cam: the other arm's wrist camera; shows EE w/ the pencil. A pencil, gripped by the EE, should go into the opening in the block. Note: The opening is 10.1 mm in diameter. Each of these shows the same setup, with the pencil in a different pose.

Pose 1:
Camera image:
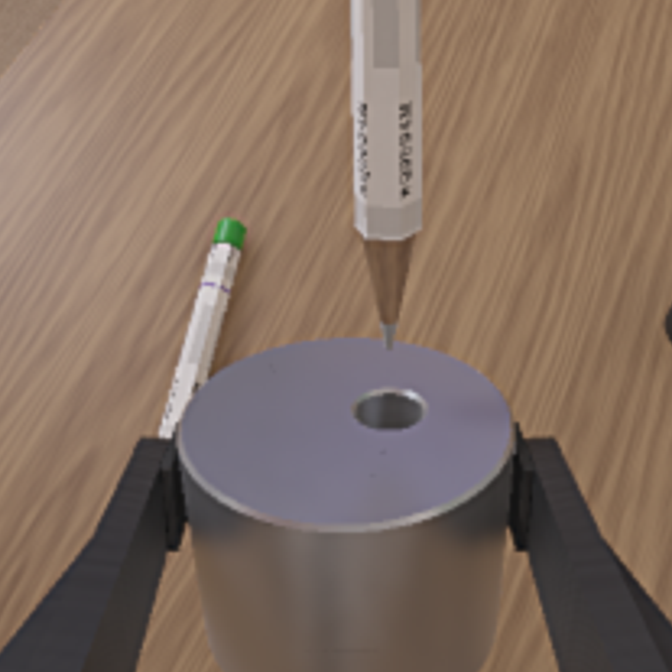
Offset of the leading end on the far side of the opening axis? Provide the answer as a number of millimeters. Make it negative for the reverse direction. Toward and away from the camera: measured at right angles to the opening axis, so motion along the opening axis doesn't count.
0.0
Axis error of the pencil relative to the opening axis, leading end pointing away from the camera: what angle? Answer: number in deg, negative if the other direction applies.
0
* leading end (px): (388, 348)

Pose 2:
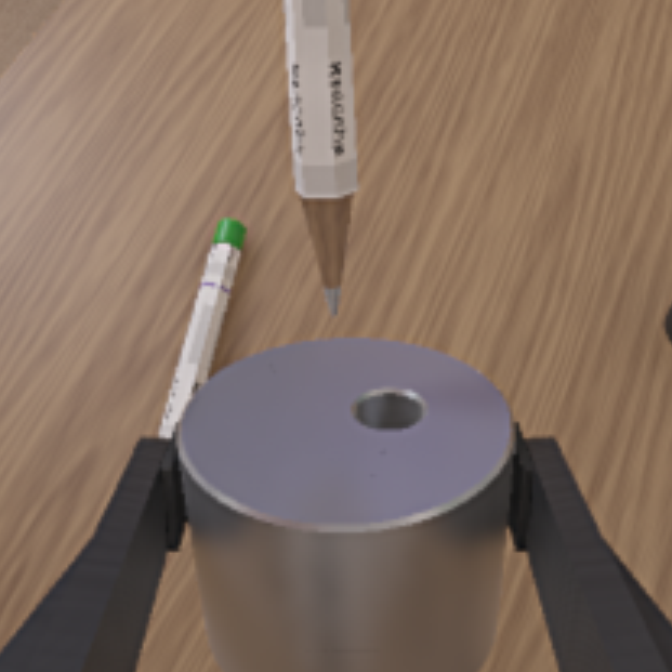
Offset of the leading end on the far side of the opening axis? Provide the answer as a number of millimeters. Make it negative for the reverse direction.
3.9
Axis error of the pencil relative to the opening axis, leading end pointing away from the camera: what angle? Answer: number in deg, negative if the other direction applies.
-5
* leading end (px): (333, 315)

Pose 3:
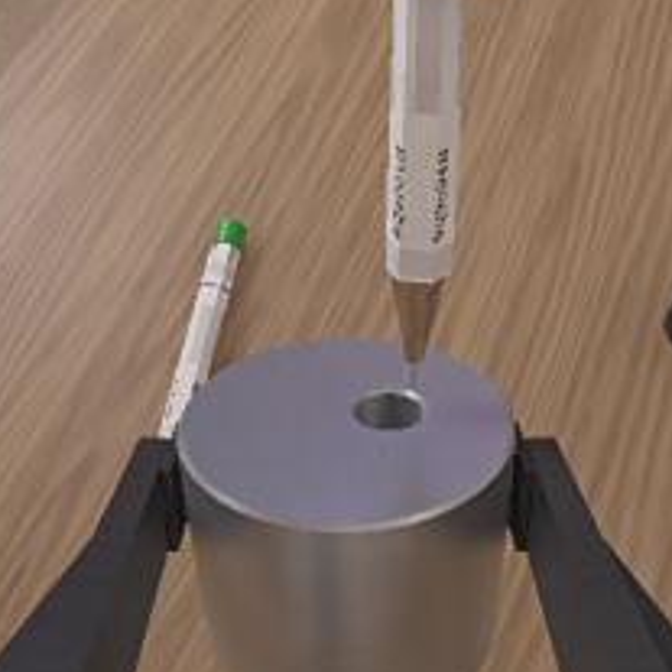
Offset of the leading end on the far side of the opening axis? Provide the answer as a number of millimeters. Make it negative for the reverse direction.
-1.7
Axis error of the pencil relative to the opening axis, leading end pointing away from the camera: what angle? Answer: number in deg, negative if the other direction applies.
0
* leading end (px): (412, 386)

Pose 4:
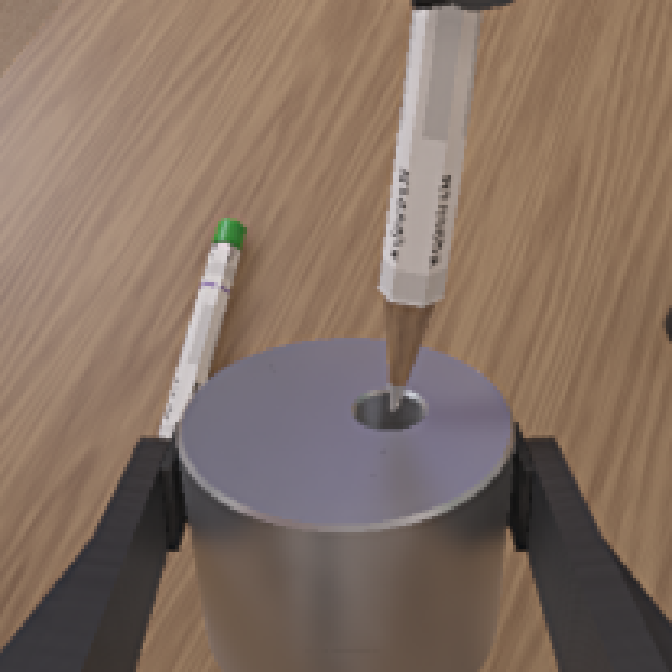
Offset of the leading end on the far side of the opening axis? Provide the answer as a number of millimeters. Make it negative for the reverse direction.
-1.9
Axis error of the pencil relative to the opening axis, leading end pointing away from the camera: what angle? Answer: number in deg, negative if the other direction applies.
-4
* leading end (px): (393, 409)

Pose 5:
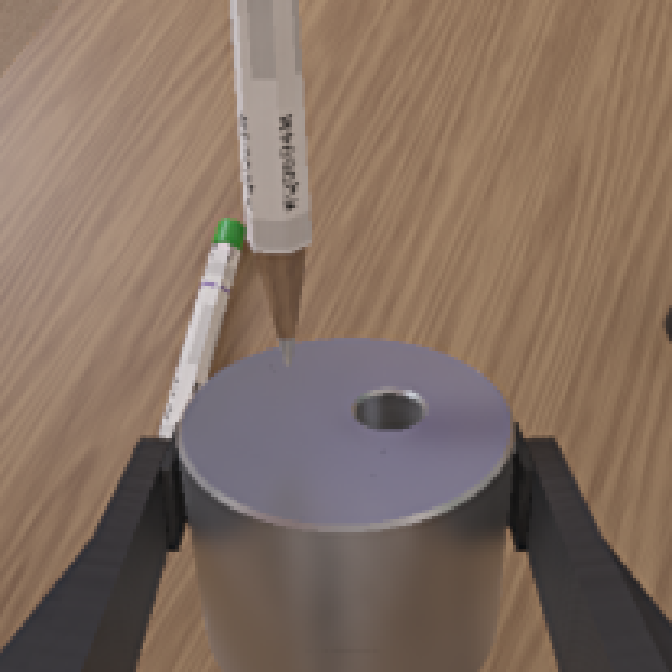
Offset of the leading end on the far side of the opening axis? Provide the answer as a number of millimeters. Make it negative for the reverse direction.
-2.1
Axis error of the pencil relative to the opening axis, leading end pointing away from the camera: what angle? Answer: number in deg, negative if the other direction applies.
-1
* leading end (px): (288, 363)

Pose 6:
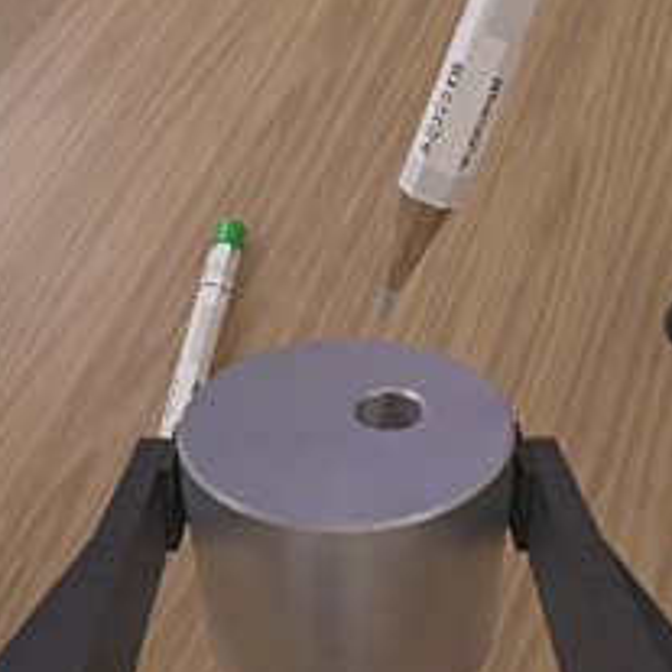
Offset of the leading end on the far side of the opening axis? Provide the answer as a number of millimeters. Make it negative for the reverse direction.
-0.4
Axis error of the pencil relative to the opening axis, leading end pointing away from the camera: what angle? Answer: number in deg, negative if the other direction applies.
-4
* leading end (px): (378, 315)

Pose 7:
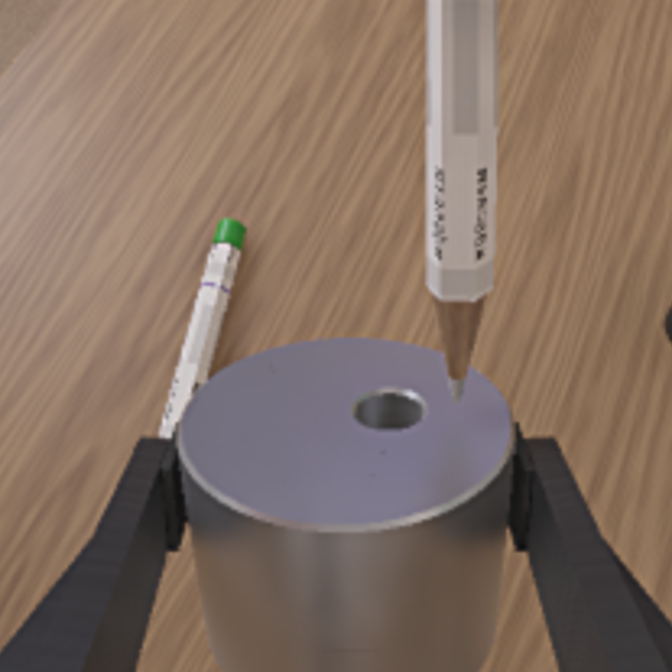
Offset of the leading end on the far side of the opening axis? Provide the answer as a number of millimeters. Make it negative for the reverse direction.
-2.0
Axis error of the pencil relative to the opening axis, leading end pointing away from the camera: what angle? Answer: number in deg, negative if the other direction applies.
0
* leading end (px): (456, 401)

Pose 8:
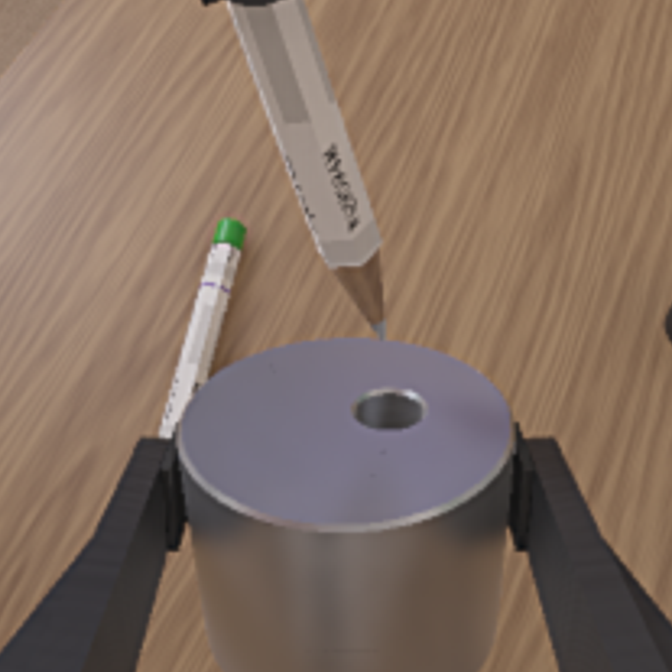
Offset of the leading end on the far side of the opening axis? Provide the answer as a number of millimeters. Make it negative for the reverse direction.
2.2
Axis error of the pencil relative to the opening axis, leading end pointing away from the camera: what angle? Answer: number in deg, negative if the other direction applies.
17
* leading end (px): (383, 339)
